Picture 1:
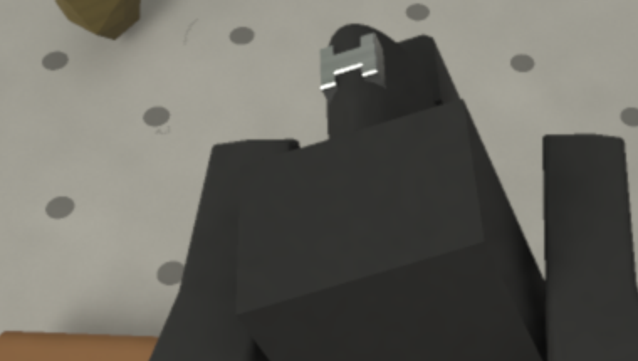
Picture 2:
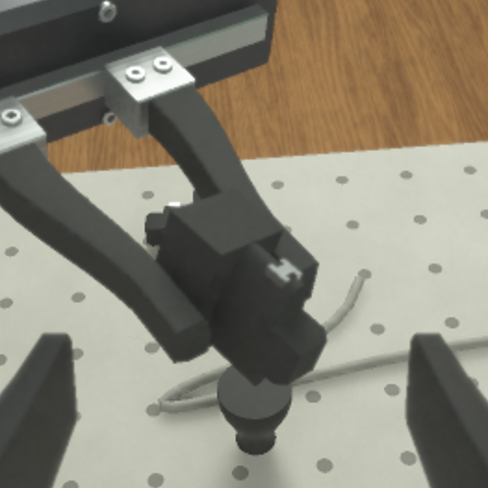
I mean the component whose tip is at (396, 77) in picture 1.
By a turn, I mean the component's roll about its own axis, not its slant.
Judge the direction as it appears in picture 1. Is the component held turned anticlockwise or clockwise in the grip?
anticlockwise

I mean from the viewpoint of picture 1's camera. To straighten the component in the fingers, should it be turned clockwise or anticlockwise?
clockwise

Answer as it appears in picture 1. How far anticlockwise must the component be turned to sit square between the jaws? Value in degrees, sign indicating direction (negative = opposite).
-15

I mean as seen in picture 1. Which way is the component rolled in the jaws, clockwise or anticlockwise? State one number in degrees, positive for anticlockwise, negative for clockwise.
15
